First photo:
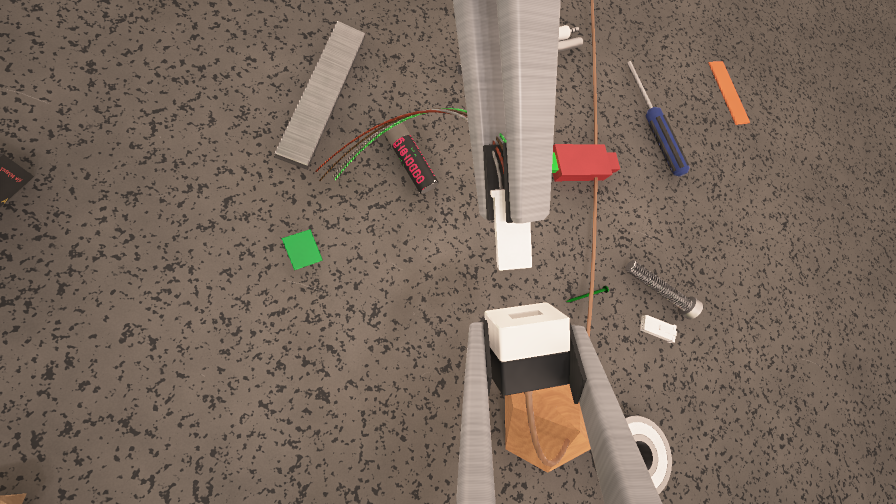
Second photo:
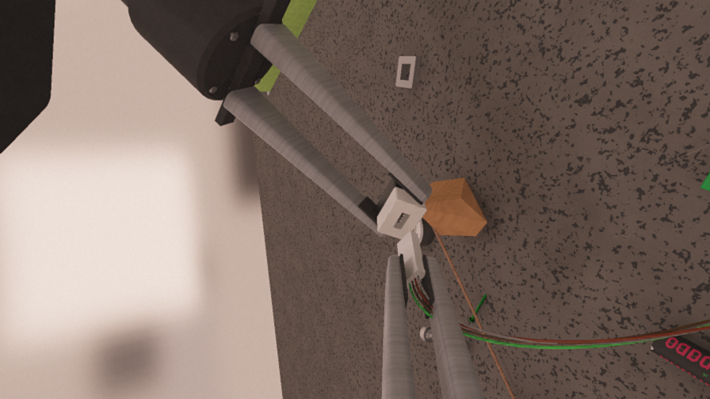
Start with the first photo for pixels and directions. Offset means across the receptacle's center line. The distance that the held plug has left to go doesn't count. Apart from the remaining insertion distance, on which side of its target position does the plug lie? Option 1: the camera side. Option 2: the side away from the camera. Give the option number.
1
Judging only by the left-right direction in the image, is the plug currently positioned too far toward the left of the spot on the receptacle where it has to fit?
Yes
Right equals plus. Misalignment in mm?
-3.1 mm
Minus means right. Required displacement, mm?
-3.1 mm
